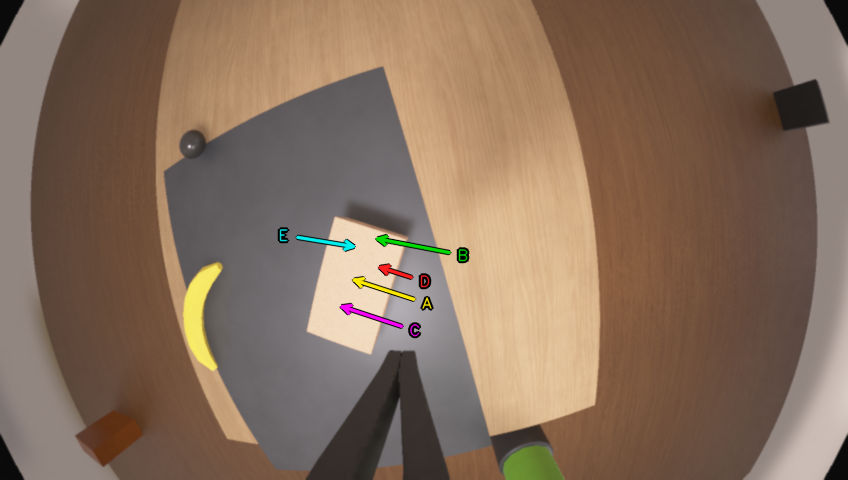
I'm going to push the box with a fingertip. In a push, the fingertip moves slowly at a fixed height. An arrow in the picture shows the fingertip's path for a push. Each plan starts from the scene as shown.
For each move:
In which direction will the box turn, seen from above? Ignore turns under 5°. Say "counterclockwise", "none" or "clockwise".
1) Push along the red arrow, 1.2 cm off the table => counterclockwise
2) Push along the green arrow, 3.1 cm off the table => counterclockwise
